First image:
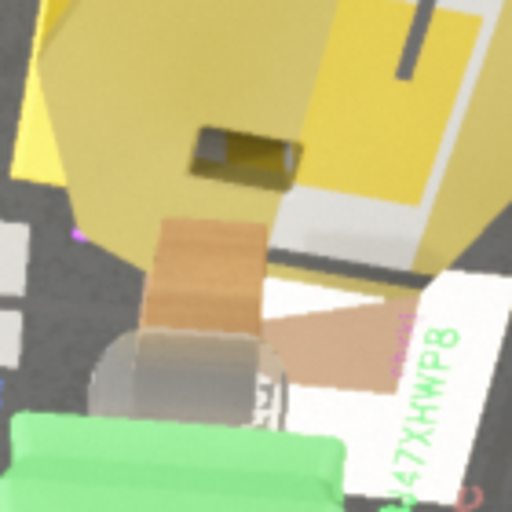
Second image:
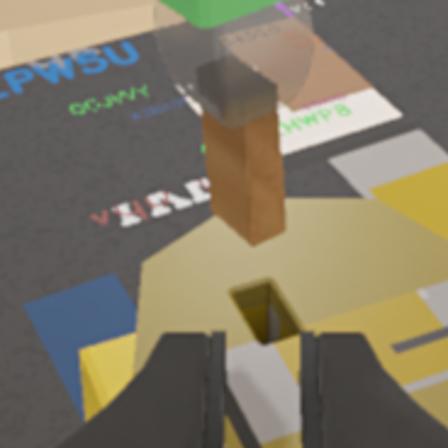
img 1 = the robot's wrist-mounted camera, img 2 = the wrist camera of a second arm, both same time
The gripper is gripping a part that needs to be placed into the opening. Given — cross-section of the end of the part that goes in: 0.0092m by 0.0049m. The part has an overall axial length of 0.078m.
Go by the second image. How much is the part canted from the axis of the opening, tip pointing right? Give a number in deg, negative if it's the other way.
5

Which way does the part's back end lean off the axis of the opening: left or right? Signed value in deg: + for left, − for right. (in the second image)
5

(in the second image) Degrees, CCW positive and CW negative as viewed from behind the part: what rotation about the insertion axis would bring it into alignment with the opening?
-11°

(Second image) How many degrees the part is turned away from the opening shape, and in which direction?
11° counterclockwise

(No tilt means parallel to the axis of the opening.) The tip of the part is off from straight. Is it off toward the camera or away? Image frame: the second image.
toward

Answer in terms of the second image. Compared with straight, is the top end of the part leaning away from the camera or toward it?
Away

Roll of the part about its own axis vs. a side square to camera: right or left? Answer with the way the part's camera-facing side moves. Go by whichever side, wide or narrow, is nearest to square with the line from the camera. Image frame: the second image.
right

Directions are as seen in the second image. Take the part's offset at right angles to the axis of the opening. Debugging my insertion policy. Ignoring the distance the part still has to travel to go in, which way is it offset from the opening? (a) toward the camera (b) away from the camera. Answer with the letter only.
b

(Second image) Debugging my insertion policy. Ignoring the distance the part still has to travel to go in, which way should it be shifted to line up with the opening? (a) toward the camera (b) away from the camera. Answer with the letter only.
a
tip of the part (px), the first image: [214, 242]
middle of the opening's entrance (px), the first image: [246, 162]
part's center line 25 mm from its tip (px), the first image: [188, 442]
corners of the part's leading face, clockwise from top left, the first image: [164, 216], [266, 223], [264, 267], [163, 261]
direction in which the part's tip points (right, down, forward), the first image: [0.11, -0.57, 0.81]
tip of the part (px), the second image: [248, 221]
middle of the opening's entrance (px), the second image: [265, 310]
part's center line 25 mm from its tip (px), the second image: [232, 35]
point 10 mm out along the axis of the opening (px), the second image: [267, 248]
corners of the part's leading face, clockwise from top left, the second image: [211, 211], [244, 196], [286, 231], [252, 247]
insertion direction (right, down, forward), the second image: [-0.02, 0.85, 0.53]
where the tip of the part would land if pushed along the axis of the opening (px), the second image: [247, 297]
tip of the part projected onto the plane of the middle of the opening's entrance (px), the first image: [213, 168]
